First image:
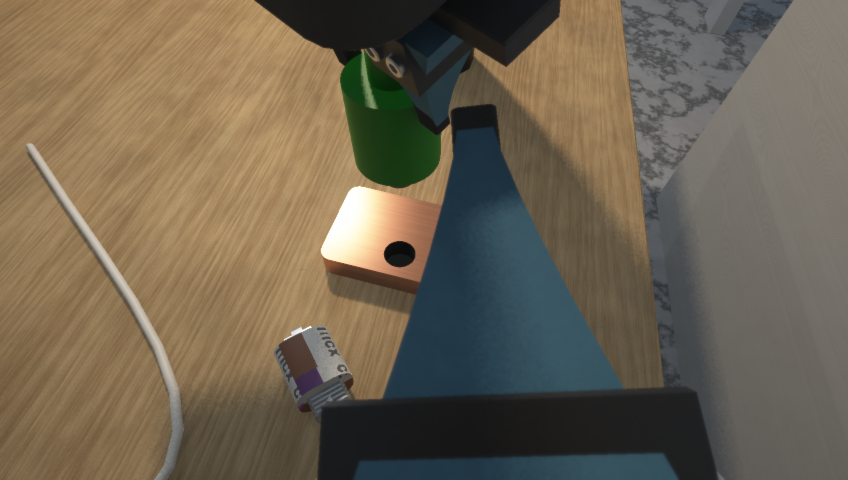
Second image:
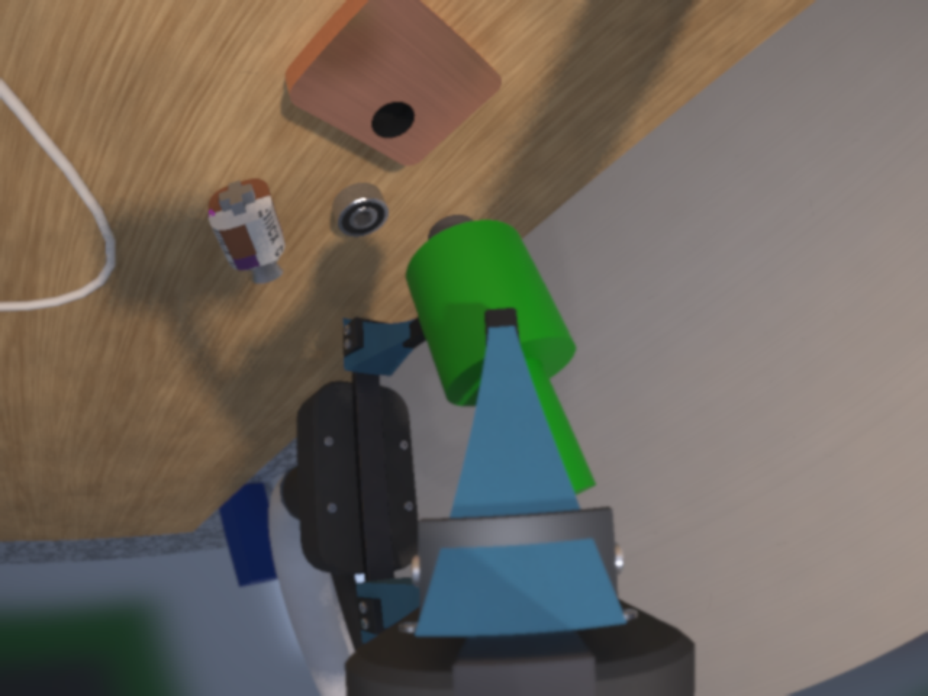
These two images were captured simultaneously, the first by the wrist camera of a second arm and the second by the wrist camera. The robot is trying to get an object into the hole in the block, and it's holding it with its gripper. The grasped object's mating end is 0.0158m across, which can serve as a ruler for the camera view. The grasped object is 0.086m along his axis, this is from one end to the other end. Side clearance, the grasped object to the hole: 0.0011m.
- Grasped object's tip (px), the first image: (399, 175)
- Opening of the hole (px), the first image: (399, 253)
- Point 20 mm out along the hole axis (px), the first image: (399, 232)
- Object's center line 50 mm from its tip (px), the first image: (391, 79)
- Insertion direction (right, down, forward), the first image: [-0.05, 0.57, 0.82]
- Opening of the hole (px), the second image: (393, 120)
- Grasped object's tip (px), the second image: (451, 231)
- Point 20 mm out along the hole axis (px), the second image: (409, 149)
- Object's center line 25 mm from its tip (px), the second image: (478, 294)
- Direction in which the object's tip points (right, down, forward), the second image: [-0.31, -0.85, 0.43]
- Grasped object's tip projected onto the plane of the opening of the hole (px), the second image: (392, 121)
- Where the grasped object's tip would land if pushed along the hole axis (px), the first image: (399, 254)
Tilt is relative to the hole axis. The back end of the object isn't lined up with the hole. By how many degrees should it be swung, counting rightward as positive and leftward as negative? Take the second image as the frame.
+3°
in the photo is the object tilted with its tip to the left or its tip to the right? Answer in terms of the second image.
right
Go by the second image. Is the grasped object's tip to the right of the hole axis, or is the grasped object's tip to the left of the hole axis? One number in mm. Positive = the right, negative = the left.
-0.4
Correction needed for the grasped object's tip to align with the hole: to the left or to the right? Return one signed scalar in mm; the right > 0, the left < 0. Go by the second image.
0.4
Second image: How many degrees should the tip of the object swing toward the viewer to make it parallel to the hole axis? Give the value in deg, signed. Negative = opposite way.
2
